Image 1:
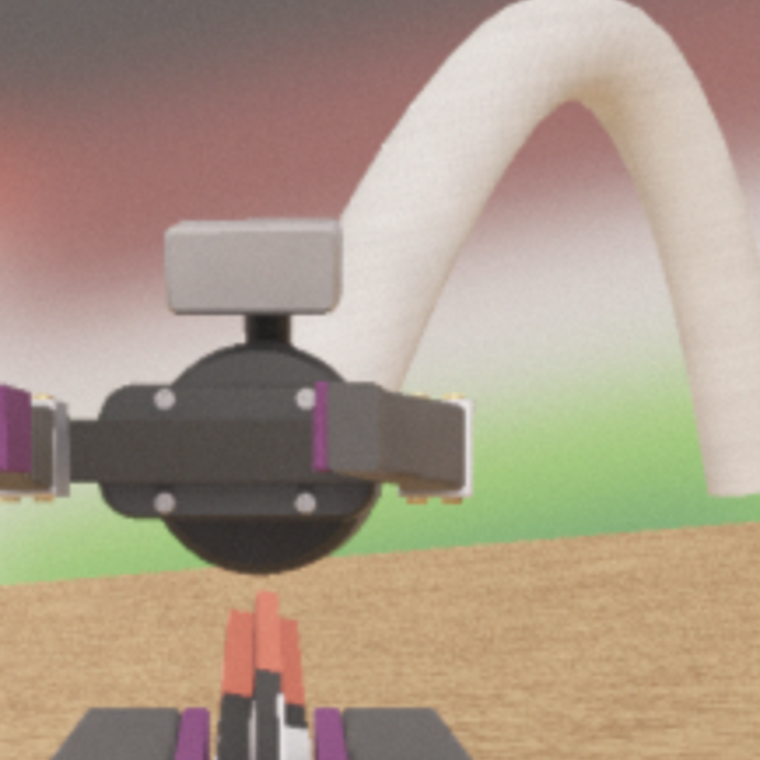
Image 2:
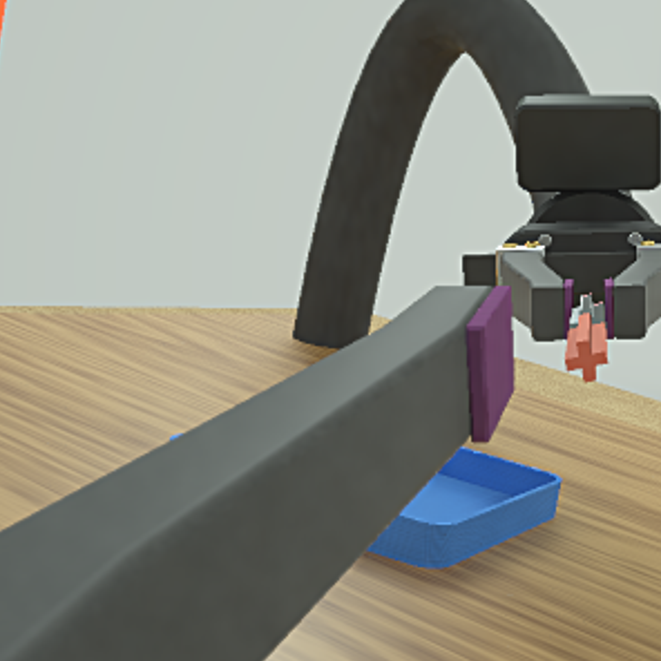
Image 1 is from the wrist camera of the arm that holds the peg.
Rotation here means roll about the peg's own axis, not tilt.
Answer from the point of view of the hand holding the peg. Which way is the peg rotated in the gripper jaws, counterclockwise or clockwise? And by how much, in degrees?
clockwise, 10°
